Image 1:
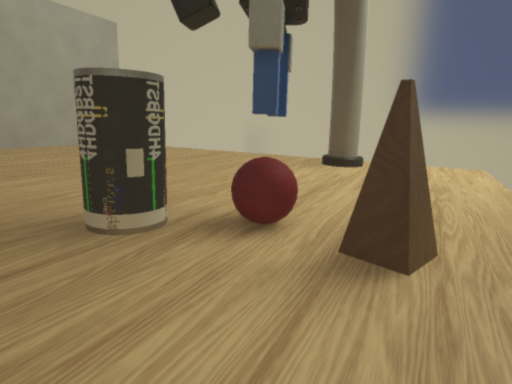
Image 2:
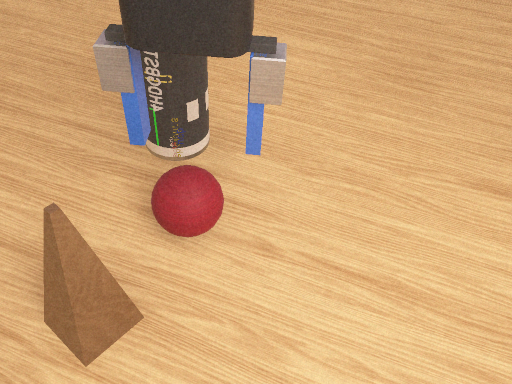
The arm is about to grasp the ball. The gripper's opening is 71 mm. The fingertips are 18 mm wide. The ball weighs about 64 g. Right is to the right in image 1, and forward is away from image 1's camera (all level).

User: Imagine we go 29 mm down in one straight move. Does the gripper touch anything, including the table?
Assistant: No
